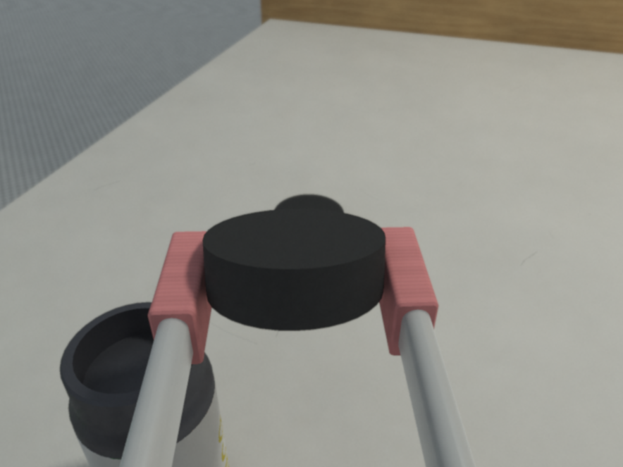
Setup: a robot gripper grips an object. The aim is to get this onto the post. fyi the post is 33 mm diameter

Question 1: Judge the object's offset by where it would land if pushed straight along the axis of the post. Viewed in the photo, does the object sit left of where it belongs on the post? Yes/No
No

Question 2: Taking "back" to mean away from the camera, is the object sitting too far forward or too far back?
too far forward

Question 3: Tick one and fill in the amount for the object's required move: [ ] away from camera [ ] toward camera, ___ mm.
Away from camera, 14.9 mm

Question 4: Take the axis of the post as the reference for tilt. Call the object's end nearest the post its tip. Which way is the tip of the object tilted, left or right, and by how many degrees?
Left, 4.4 degrees

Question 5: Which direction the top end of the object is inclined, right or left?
It is inclined to the right.

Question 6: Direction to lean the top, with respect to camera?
Toward the camera.

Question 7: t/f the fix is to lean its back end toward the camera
true
